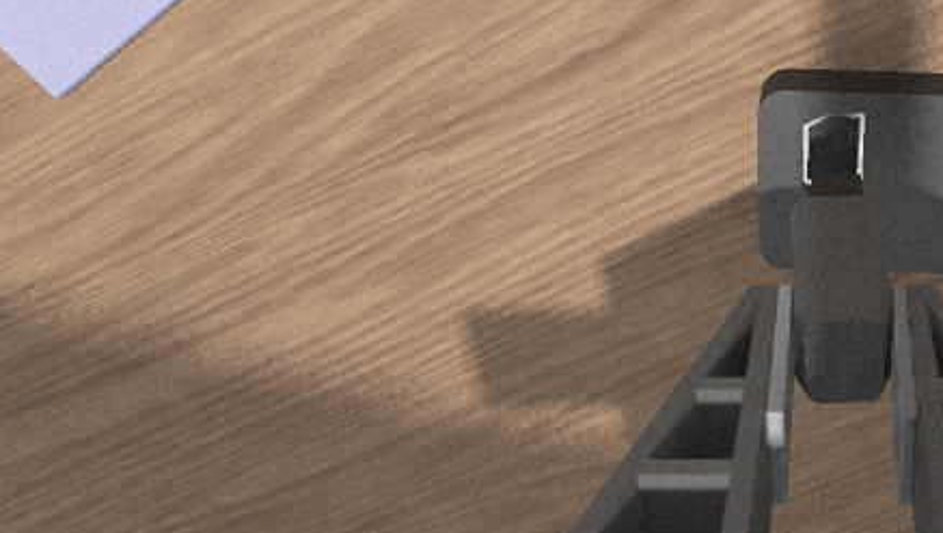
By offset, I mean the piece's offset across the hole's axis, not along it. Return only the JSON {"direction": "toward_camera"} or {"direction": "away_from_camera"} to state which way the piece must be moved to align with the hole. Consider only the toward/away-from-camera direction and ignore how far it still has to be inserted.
{"direction": "away_from_camera"}
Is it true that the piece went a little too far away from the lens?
No
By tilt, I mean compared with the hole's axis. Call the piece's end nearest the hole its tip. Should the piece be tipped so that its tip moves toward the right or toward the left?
Its tip should move toward the right.
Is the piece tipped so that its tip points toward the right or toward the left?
Its tip points toward the left.
